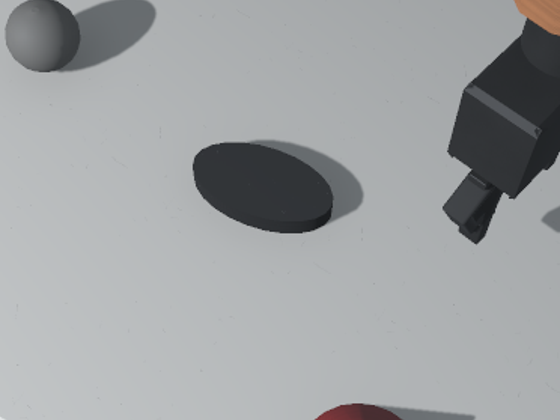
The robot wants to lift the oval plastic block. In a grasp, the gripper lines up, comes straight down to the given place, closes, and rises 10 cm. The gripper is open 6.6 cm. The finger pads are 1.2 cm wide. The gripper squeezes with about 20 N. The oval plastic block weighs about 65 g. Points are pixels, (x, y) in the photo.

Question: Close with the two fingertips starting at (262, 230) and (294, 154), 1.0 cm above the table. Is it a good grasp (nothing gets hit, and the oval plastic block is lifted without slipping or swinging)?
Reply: Yes
